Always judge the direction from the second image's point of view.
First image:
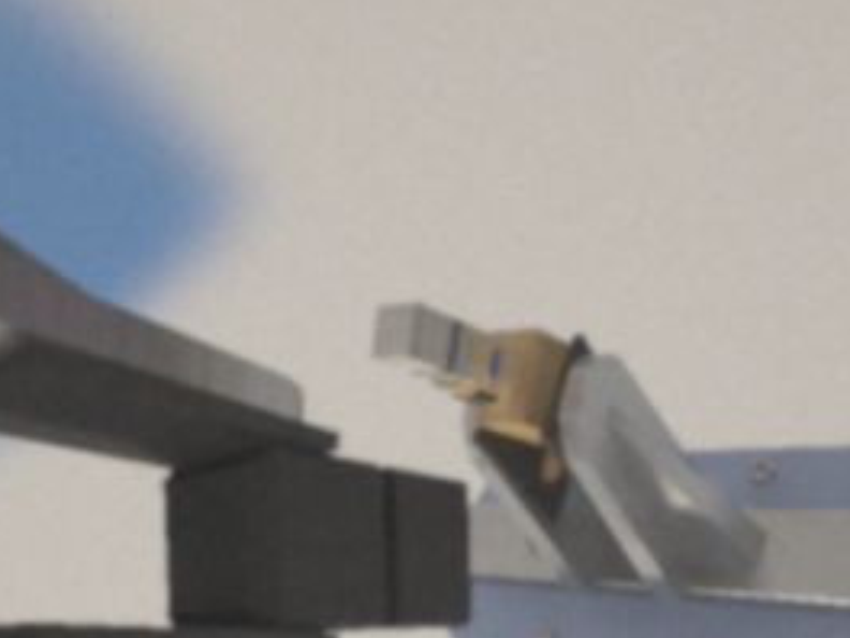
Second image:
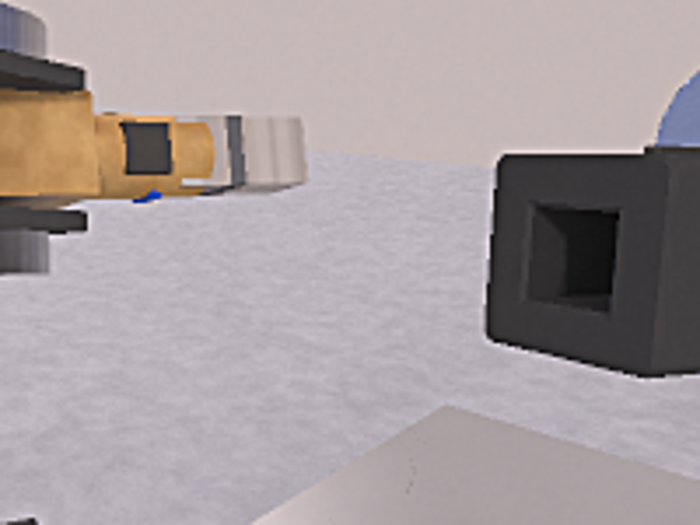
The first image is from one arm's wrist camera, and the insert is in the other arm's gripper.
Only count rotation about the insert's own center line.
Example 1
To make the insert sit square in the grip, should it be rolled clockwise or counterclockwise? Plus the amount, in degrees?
4 degrees clockwise
